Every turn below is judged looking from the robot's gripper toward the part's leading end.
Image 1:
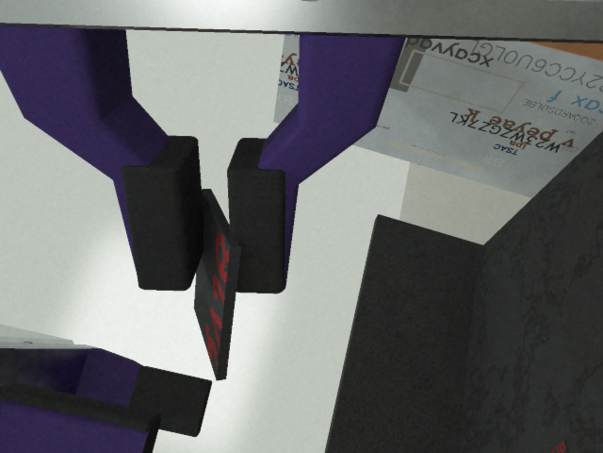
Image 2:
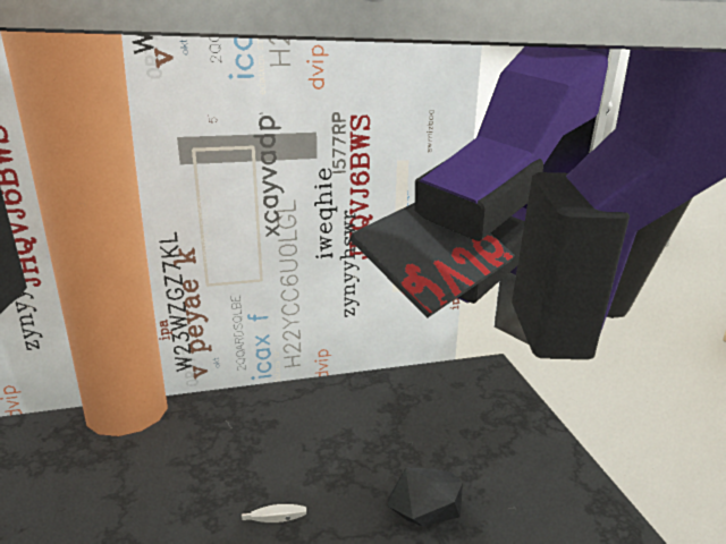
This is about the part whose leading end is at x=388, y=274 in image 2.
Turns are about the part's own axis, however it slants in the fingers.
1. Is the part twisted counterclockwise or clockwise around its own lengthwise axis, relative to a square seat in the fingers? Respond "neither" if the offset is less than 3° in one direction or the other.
counterclockwise

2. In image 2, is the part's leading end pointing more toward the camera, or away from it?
toward

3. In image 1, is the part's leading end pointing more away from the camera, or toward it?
away
